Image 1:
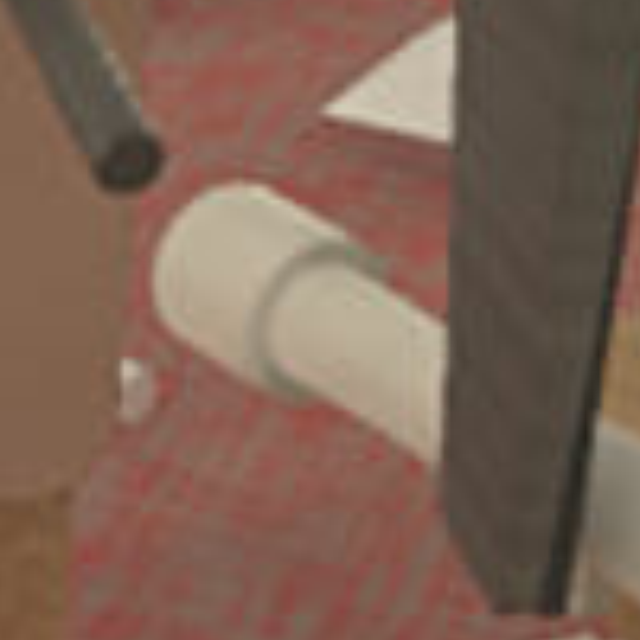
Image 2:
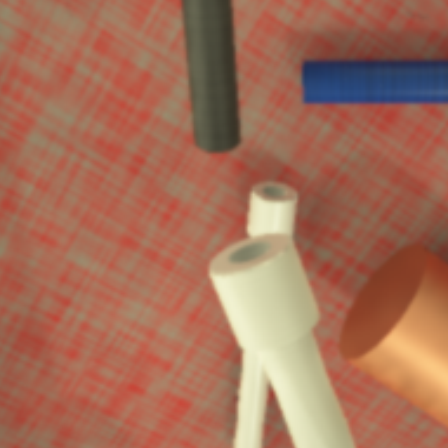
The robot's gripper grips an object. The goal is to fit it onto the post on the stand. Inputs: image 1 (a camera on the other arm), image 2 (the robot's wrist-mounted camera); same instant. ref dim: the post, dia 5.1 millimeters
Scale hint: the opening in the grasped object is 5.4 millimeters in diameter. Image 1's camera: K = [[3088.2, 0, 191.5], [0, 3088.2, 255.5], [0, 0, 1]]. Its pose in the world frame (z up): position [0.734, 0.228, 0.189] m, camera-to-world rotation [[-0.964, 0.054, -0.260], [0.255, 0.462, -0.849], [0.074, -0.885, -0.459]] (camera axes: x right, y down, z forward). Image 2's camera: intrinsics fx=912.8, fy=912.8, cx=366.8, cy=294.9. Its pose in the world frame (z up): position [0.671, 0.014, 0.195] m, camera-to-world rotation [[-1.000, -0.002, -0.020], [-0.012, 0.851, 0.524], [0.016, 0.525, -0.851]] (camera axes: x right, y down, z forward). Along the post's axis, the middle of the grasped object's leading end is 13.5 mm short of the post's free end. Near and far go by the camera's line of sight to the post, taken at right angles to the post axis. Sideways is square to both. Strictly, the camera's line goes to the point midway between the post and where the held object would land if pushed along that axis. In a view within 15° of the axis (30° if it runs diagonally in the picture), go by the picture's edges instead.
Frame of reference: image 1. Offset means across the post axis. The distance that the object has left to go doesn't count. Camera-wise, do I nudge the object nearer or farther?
nearer
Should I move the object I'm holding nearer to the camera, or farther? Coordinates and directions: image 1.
I should move it nearer.
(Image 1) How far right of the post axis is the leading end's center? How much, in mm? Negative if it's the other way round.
2.2
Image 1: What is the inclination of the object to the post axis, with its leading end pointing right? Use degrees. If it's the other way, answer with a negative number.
-18
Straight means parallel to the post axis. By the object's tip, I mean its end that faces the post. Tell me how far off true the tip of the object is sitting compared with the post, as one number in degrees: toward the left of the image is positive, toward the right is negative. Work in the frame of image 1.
18°
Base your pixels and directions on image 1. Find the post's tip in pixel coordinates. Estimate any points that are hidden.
(129, 165)
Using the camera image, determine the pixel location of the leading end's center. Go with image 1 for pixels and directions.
(223, 263)
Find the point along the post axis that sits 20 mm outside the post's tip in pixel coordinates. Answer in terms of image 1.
(209, 311)
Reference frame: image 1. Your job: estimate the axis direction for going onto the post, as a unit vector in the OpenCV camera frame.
[-0.25, -0.46, 0.85]
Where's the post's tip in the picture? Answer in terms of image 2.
(218, 146)
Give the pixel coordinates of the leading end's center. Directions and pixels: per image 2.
(249, 252)
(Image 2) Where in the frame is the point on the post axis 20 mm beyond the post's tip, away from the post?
(230, 300)
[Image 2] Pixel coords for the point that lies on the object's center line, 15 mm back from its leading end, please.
(291, 357)
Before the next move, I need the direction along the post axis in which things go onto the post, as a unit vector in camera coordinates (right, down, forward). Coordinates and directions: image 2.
[0.01, -0.85, -0.52]
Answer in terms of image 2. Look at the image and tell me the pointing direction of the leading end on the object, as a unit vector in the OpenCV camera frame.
[-0.29, -0.86, -0.42]
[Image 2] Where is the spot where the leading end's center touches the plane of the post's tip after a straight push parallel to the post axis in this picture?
(242, 145)
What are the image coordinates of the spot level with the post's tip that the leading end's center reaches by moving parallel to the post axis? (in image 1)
(168, 167)
